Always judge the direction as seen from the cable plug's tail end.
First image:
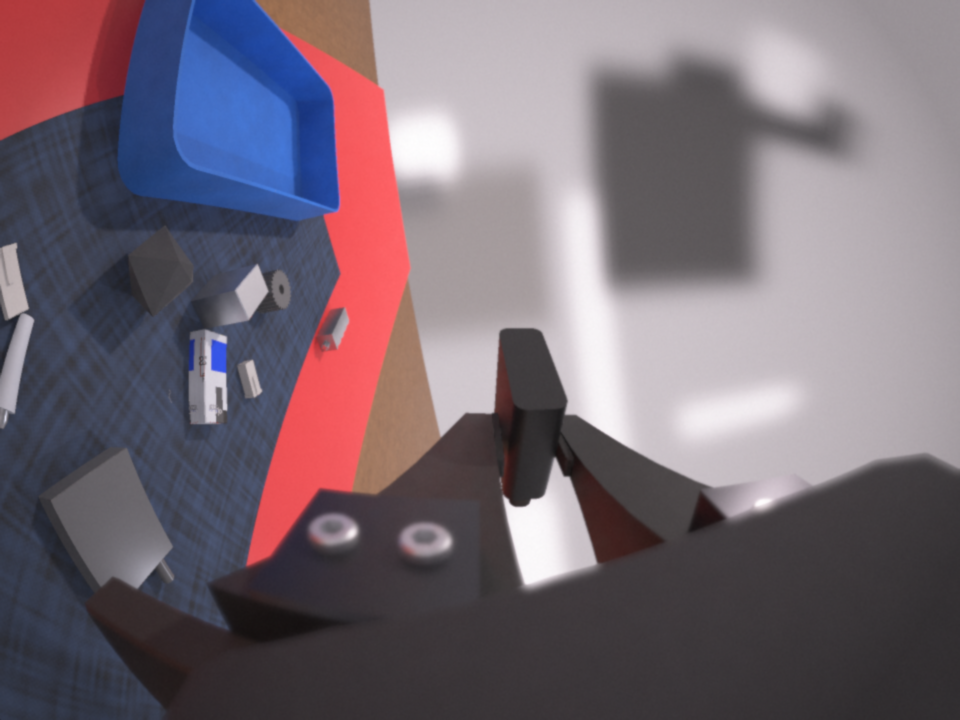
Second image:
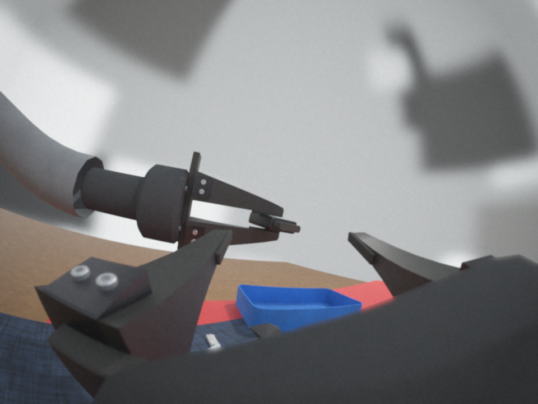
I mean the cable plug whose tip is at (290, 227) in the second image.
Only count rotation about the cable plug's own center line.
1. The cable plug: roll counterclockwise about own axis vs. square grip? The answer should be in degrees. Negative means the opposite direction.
4
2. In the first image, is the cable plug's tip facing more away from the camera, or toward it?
Away
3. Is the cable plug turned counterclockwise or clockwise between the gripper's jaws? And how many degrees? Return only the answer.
Counterclockwise, 4°
